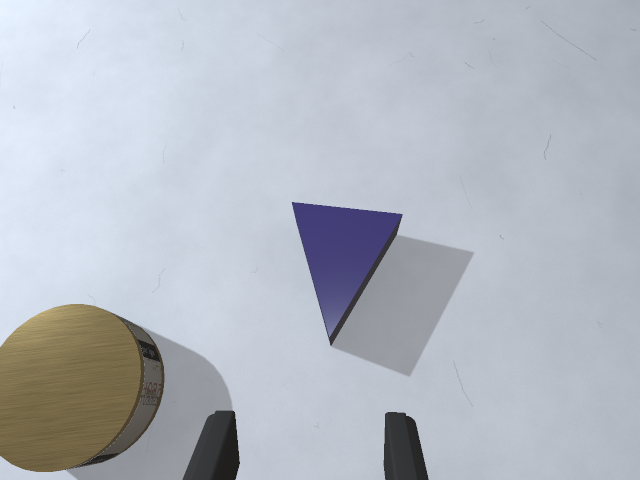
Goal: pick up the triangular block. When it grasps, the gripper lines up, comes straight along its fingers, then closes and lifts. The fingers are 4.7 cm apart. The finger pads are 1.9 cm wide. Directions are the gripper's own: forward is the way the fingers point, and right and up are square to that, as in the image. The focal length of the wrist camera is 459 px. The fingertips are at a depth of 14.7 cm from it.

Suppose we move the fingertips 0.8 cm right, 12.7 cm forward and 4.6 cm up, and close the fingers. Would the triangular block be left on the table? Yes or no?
Yes
